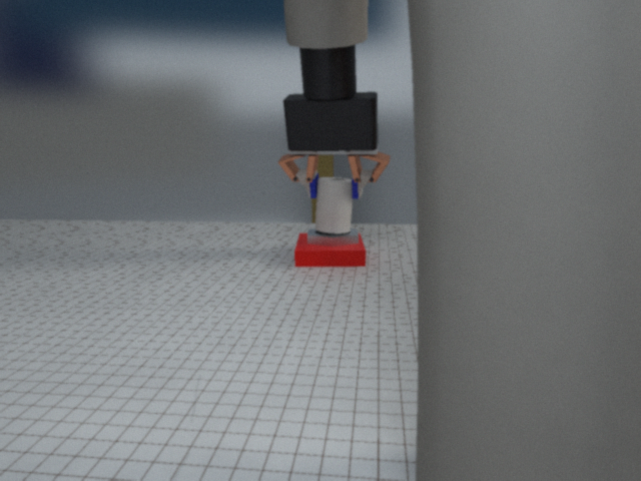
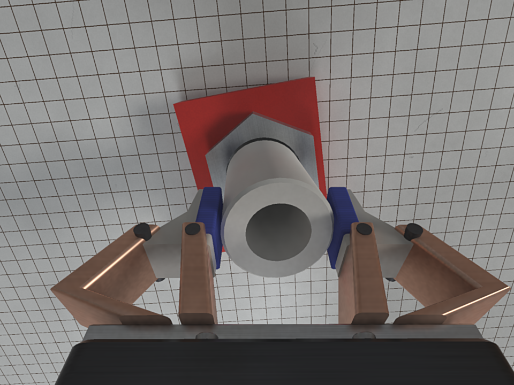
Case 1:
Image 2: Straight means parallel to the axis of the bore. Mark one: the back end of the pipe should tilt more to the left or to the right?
left
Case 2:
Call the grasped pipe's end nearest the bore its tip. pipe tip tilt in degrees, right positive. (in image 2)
-4
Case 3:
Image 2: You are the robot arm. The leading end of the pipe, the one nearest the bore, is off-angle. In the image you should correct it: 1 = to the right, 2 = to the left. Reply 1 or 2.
1
